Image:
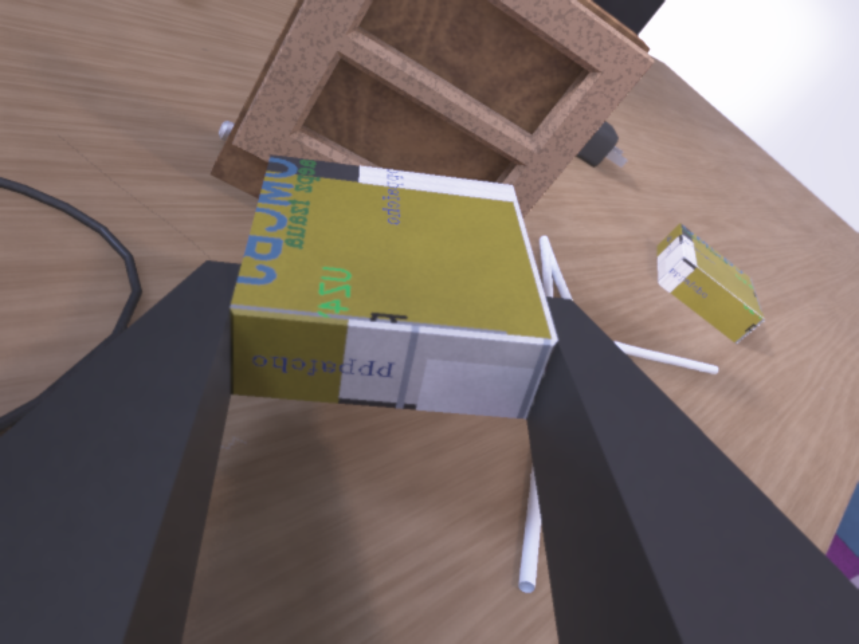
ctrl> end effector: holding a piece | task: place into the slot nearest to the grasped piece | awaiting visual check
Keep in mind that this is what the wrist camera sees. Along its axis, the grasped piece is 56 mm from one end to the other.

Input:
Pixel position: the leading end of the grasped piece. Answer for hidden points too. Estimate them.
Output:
(388, 206)
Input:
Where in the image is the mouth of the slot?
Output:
(410, 151)
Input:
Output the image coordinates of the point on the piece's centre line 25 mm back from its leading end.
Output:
(389, 268)
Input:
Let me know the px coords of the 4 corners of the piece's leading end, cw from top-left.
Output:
(274, 156), (508, 186), (490, 252), (271, 227)
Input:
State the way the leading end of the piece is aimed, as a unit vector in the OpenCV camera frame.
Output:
[-0.04, -0.63, 0.77]
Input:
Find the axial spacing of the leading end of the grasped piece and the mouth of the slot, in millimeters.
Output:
41.2 mm
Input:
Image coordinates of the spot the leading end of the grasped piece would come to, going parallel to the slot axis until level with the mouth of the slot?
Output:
(387, 131)
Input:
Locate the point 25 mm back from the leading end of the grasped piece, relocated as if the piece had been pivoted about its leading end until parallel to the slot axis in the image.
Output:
(389, 268)
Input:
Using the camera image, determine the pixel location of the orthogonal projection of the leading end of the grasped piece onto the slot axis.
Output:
(416, 228)
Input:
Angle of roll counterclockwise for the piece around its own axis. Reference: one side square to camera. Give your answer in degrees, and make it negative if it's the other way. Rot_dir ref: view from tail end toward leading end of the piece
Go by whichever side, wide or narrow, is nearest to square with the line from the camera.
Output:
-8.4
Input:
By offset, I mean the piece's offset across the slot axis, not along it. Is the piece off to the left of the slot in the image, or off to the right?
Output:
It's off to the left.
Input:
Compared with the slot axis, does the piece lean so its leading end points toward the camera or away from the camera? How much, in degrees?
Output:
0.0°
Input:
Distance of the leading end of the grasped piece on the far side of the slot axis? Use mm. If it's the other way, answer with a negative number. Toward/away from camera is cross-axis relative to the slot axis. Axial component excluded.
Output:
-6.2
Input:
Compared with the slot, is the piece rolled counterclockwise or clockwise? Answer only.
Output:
counterclockwise
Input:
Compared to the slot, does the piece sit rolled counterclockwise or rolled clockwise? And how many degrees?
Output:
counterclockwise, 23.5°
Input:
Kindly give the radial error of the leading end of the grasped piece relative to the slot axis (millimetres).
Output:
8.9 mm
